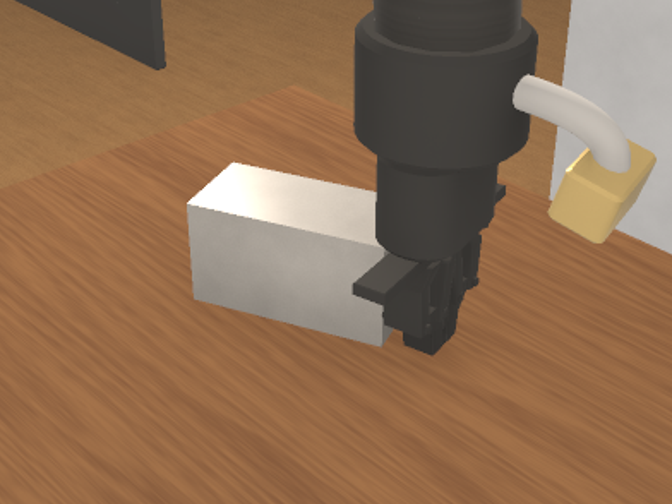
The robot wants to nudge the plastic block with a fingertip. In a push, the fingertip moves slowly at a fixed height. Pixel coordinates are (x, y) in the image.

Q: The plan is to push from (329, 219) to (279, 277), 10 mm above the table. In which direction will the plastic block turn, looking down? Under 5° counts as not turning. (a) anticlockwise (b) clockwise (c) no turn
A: a
